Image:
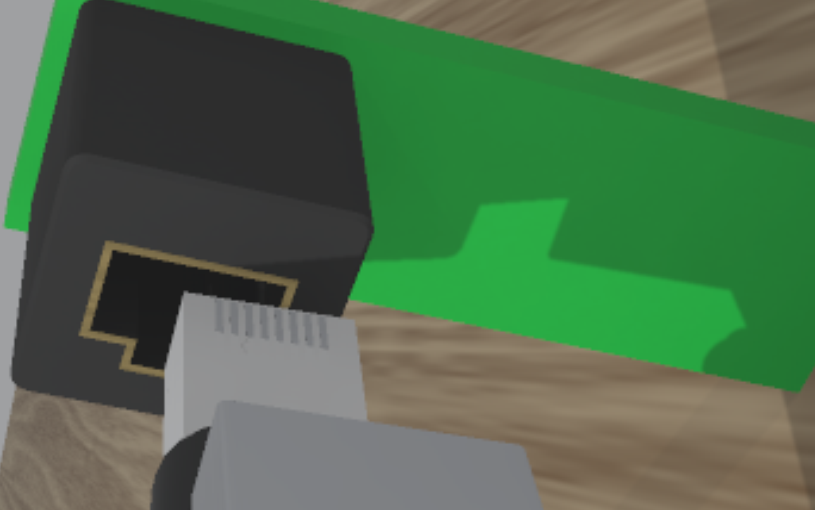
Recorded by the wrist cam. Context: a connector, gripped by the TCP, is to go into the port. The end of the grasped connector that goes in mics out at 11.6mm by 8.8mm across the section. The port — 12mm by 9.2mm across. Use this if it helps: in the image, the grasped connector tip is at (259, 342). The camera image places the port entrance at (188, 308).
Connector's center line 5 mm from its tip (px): (261, 389)
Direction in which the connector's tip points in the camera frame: [-0.06, -0.59, 0.81]
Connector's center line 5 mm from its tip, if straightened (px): (261, 390)
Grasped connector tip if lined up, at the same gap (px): (188, 329)
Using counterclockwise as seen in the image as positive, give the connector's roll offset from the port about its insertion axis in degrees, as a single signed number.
3
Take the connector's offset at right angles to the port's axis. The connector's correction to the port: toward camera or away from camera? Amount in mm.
Toward camera, 1 mm.
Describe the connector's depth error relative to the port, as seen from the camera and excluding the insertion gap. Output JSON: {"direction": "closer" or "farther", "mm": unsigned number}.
{"direction": "farther", "mm": 1}
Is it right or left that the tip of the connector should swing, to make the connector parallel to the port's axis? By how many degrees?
0 deg
